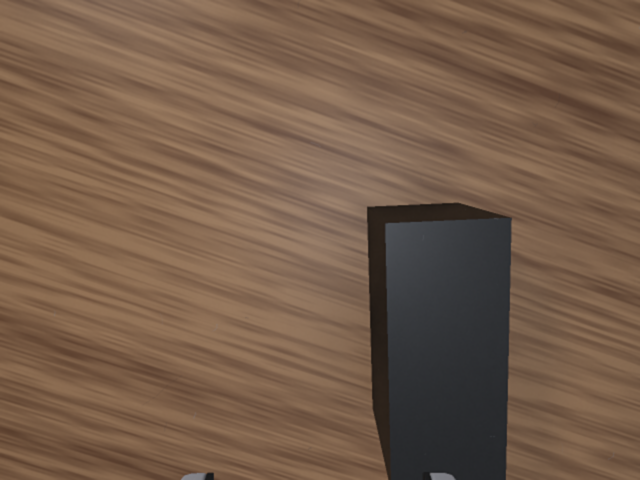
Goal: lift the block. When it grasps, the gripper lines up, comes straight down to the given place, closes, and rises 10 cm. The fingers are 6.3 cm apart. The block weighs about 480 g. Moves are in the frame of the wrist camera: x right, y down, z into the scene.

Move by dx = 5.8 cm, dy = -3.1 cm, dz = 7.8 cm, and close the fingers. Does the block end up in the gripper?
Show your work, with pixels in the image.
Open fingertips: [374, 329] and [508, 329]
Their height above the table: 6.5 cm
Way in: clear.
The fingers overlap it by 1.2 cm from their tips.
Width at the pads: 5.3 cm
Once gripped, the pads press on it head-on.
Weight: about 480 g
Center of mass: [428, 331], 1.1 cm horizontally from the middle of where it's gripped
The pads can hold that.
Answer: Yes
